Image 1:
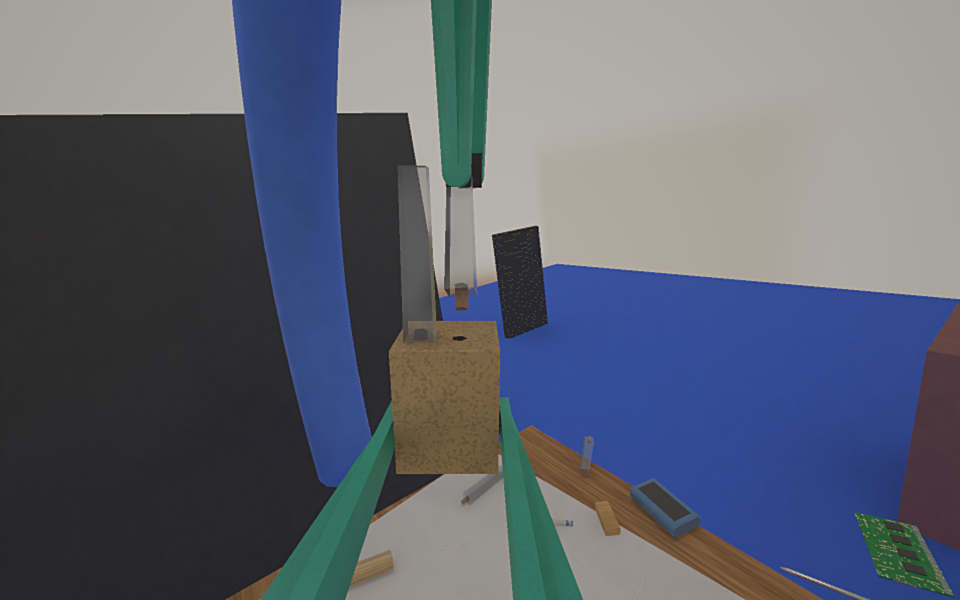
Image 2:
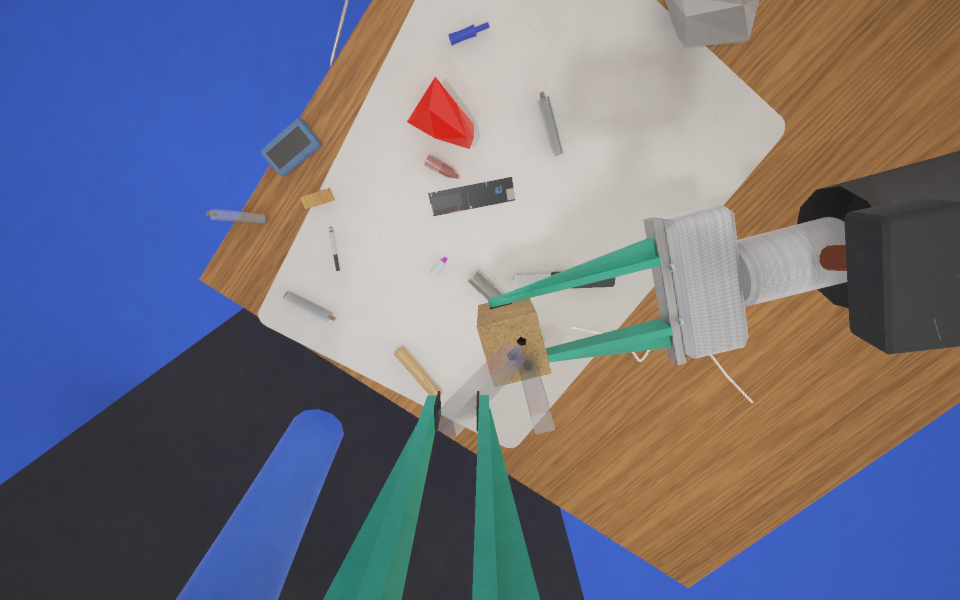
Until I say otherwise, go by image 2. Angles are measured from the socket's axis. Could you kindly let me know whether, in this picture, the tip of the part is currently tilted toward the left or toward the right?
The tip is tilted toward the right.
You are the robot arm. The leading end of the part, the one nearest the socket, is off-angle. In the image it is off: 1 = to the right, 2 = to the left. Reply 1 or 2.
1
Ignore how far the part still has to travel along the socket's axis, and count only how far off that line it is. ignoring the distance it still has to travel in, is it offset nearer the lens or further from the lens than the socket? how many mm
nearer the lens, 0.7 mm
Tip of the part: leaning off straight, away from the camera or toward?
Toward
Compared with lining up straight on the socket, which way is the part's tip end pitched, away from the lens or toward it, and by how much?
Toward the lens, 2°
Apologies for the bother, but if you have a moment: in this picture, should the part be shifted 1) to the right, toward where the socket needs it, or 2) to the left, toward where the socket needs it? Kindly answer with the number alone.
1
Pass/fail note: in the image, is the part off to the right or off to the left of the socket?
Off to the left
